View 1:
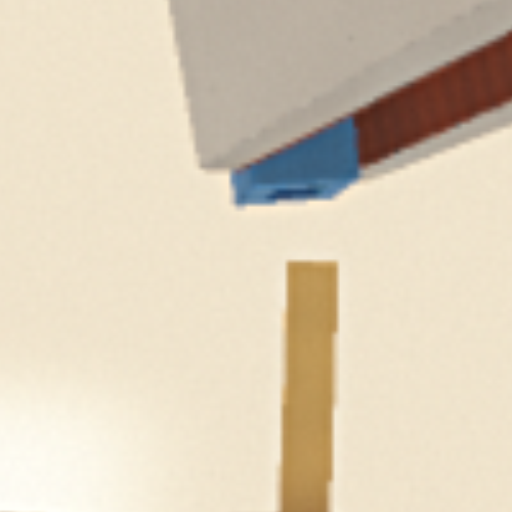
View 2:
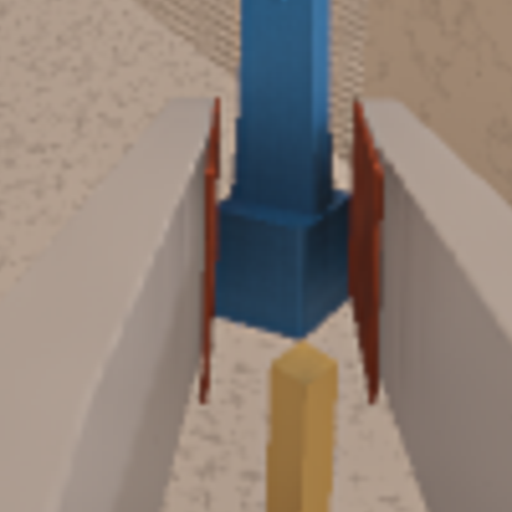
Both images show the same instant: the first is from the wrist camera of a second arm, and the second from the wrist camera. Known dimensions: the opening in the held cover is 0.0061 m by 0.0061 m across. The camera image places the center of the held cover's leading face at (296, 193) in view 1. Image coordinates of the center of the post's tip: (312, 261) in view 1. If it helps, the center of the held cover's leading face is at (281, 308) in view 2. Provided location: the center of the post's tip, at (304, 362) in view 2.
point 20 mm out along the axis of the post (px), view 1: (318, 82)
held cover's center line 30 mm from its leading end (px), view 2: (284, 54)
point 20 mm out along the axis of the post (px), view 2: (311, 216)
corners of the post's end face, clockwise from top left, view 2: (270, 362), (302, 339), (338, 362), (306, 386)
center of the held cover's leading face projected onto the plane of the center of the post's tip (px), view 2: (279, 361)
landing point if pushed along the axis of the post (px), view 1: (293, 261)

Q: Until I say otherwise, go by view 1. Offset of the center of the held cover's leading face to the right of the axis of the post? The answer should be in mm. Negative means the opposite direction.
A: -2.1

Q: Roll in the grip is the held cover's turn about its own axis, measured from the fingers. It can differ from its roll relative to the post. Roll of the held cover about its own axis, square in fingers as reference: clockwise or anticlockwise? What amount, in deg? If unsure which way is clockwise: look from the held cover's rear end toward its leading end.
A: clockwise, 30°

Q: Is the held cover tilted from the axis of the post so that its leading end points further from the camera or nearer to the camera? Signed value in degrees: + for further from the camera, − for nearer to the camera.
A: -8

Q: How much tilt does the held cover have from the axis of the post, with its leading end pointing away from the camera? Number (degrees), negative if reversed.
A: -8

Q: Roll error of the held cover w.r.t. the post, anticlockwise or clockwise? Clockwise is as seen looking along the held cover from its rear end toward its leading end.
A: anticlockwise

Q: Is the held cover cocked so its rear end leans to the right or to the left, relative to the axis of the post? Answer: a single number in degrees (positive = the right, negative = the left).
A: -9

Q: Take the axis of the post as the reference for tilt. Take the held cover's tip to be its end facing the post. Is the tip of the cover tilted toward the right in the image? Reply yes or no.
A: yes

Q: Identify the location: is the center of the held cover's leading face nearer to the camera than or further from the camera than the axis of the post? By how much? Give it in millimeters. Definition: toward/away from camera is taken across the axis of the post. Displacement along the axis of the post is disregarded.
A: nearer, 2.0 mm

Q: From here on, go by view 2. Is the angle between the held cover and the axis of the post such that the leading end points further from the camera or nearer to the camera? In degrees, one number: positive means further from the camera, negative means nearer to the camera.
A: -12

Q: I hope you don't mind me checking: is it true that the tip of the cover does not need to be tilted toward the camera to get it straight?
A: Yes
